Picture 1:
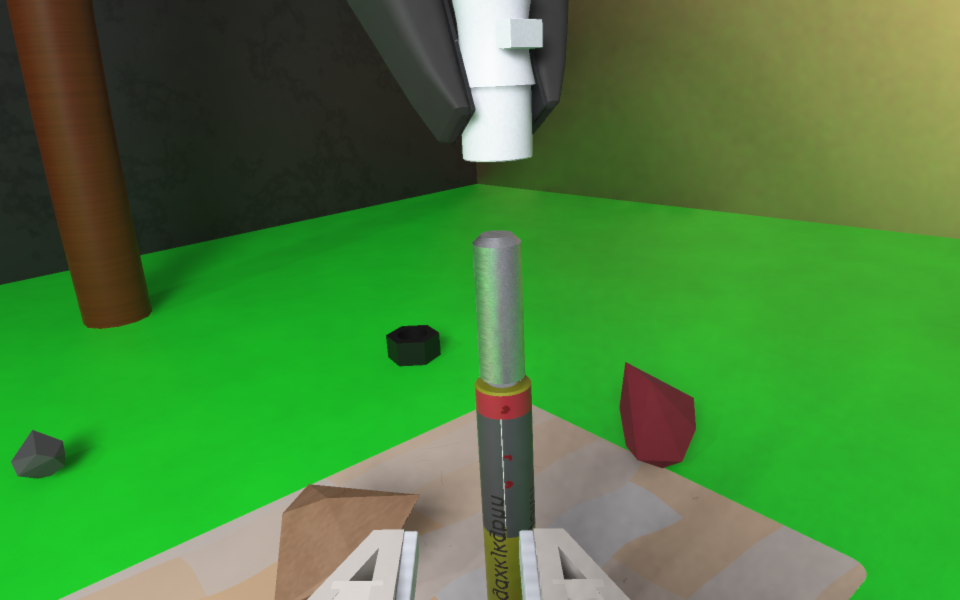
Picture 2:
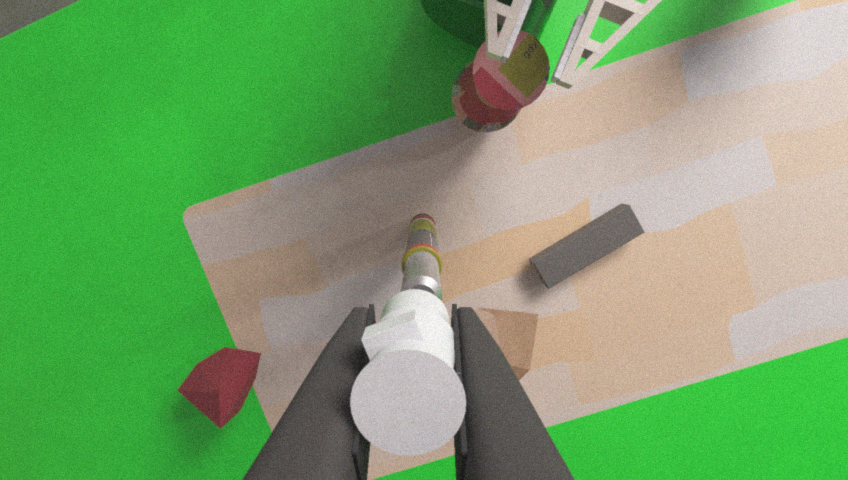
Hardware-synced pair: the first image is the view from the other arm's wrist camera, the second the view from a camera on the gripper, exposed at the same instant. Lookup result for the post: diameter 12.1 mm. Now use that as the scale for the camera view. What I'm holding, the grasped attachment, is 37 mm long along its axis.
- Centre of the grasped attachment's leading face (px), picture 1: (497, 157)
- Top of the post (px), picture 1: (496, 234)
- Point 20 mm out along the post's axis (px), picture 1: (492, 151)
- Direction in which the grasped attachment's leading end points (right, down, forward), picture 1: [0.05, 0.95, 0.31]
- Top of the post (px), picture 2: (421, 298)
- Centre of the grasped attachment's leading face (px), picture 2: (414, 322)
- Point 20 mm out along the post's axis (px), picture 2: (420, 322)
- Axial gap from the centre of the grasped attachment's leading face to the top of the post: 18.3 mm
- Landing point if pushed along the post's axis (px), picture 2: (416, 299)
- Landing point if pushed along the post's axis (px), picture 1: (501, 233)
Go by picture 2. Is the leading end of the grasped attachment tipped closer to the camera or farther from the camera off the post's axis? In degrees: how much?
1 degree closer
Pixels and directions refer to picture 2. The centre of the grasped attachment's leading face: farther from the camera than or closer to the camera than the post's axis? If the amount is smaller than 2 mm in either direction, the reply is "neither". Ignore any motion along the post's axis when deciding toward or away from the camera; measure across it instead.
neither
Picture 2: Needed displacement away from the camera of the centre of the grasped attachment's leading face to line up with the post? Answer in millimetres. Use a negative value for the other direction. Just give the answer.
-0.5
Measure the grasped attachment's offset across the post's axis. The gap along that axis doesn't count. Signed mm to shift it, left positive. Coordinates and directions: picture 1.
1.1 mm
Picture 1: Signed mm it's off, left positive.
-1.1 mm
